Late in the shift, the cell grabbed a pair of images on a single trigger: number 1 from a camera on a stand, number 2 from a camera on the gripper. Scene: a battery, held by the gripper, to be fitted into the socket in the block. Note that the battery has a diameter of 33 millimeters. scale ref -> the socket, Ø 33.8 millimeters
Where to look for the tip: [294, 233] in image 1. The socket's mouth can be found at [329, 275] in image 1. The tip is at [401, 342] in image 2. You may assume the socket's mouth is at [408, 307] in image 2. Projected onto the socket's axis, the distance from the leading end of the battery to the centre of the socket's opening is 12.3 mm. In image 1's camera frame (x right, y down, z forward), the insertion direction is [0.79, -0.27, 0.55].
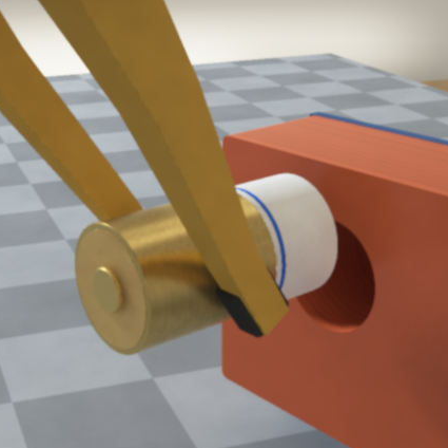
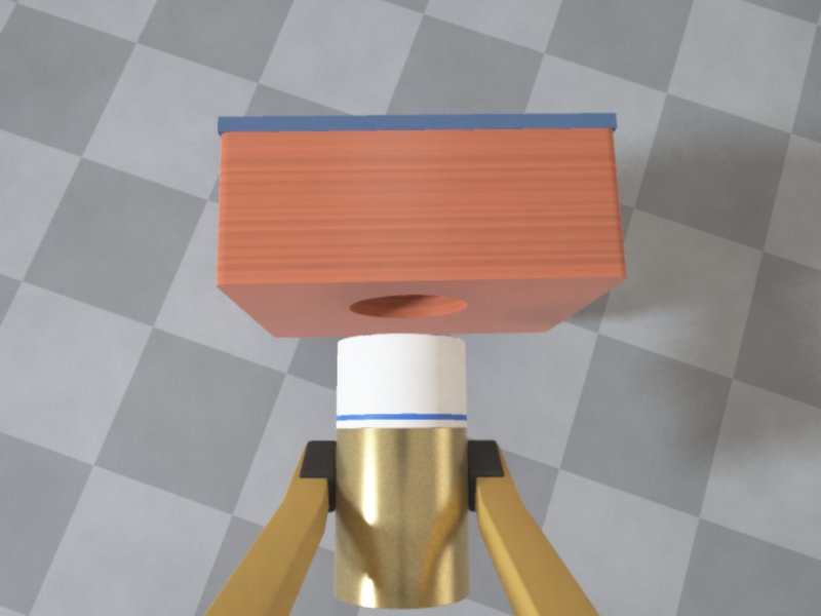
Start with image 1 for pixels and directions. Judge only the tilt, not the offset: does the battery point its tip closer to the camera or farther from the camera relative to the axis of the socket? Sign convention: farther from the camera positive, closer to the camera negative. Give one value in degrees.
-1
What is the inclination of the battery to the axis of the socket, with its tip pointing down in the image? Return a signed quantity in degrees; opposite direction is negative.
1
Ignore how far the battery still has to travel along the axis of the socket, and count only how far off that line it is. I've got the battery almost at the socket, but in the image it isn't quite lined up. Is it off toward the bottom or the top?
top
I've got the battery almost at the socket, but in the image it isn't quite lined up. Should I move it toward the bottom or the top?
bottom
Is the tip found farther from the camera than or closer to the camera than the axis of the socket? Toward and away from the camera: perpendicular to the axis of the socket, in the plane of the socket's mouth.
Closer
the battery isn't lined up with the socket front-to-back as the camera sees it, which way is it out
forward, toward the camera
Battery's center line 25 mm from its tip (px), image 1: [224, 254]
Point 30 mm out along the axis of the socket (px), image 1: [252, 303]
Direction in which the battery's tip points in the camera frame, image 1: [0.80, -0.27, 0.53]
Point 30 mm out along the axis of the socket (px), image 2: [411, 413]
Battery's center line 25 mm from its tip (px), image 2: [401, 440]
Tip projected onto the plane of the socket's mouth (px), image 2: [400, 296]
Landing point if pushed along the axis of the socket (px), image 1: [325, 223]
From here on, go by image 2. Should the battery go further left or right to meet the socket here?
right
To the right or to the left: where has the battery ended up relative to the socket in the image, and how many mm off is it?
To the left, 2.0 mm
